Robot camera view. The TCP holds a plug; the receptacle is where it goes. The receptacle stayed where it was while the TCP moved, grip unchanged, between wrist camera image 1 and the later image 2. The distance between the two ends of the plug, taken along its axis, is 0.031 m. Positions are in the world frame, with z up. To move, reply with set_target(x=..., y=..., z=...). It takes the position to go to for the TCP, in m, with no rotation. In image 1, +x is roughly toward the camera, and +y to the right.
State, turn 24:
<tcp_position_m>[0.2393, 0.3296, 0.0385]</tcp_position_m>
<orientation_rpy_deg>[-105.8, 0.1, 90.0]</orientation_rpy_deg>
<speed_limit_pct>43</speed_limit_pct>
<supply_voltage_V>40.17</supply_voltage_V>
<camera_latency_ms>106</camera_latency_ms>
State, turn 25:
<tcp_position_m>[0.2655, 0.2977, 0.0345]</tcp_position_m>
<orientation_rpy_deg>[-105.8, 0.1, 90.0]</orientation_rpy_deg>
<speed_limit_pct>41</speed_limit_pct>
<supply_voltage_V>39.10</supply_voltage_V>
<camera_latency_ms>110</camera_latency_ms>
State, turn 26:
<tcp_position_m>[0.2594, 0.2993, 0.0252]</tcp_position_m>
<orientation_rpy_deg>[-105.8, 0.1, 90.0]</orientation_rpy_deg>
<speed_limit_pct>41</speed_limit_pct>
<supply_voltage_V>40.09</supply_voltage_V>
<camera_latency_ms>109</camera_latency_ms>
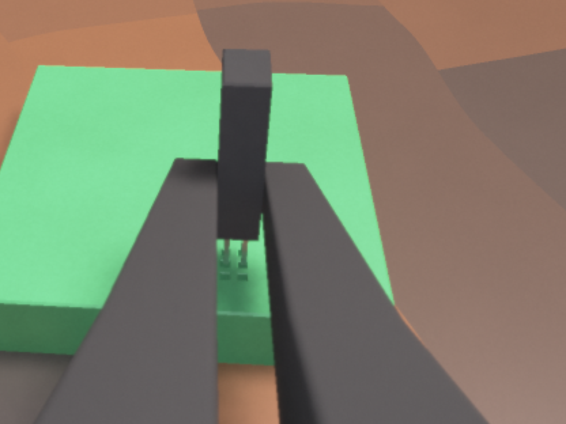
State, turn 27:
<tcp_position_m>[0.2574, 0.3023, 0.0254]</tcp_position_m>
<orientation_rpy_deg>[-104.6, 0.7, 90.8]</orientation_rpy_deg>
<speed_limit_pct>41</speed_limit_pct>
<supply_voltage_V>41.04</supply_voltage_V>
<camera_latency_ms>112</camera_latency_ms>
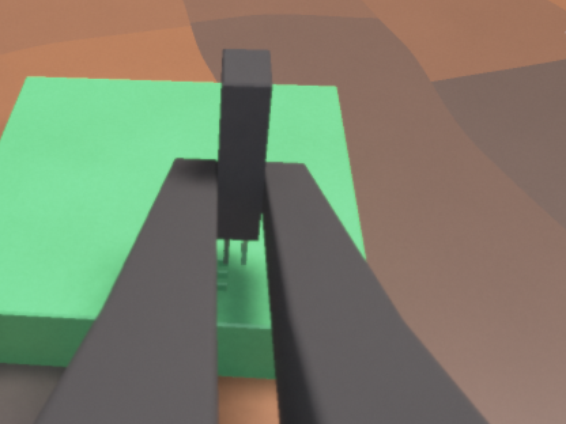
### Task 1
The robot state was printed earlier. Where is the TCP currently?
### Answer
[0.2574, 0.3023, 0.0254]
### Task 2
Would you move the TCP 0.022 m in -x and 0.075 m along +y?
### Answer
set_target(x=0.2354, y=0.3773, z=0.0254)
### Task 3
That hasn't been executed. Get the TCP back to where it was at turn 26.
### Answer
set_target(x=0.2594, y=0.2993, z=0.0252)
